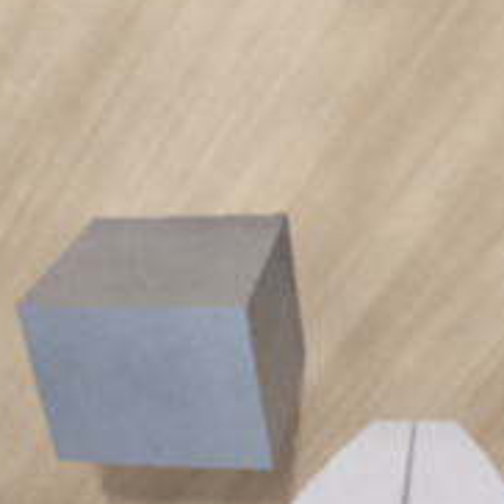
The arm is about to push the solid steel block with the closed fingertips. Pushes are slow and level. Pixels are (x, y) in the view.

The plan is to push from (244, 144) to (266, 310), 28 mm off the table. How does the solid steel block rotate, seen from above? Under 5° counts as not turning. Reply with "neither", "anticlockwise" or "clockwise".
clockwise
